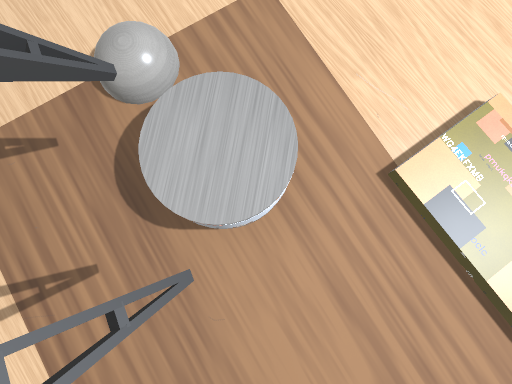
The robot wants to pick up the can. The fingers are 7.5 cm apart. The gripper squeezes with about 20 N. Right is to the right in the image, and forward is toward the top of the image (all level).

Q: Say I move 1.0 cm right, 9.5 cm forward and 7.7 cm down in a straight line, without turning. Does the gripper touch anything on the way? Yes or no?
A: Yes
